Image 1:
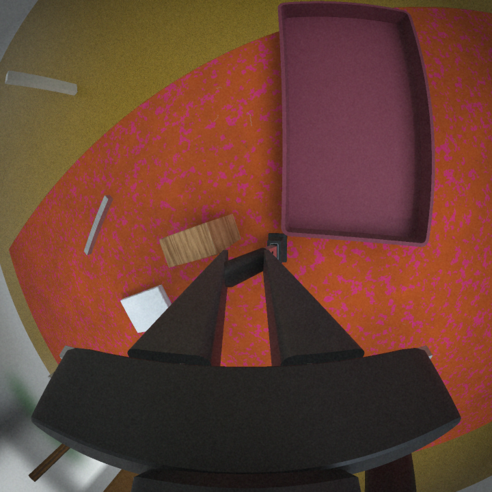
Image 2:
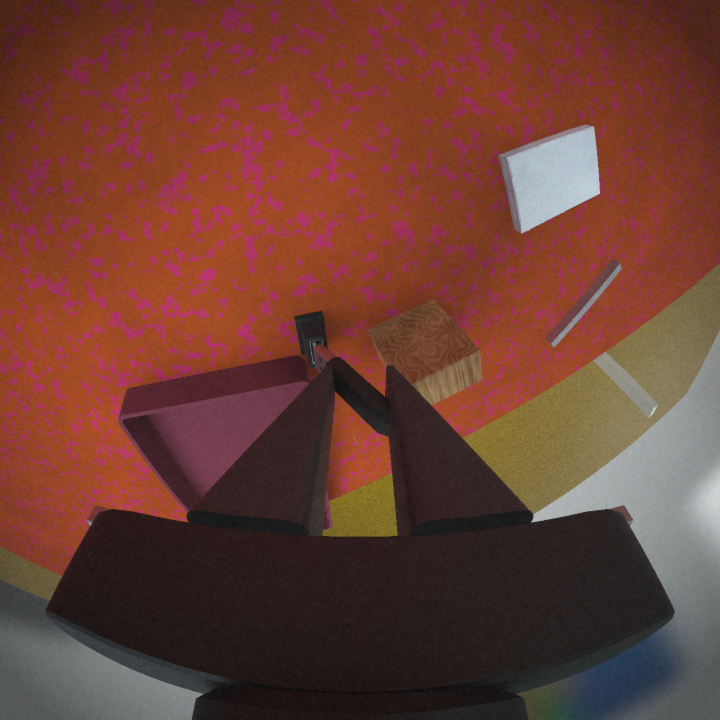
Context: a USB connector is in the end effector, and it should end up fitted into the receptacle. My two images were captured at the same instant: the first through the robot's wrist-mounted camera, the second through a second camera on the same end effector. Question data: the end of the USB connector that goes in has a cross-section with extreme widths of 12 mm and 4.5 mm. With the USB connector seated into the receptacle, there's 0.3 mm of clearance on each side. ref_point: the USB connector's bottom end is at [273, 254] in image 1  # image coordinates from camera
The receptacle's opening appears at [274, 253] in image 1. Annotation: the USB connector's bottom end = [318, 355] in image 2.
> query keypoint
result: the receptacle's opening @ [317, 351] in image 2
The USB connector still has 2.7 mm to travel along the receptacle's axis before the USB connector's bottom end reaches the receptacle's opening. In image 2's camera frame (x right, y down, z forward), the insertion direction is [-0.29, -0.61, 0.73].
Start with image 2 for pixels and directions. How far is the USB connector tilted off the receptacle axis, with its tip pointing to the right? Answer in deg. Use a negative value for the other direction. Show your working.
Tip at [318, 355]
30 mm back along its center line: [359, 394]
If it were straight, that would be at [334, 404]
The difference has a component of 27.0 px to the right
At about 2.64 px/mm, that's 27.0 / 2.64 = 10.2 mm
Its rear end leans asin(10.2 / 30) = 20° that way, so its tip points to the left
So: -20
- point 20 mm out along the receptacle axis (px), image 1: [268, 262]
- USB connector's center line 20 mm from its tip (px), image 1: [256, 261]
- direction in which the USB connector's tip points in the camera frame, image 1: [0.60, -0.20, 0.77]
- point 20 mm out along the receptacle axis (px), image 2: [327, 381]
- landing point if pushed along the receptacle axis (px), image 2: [317, 352]
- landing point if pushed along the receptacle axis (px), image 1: [274, 253]
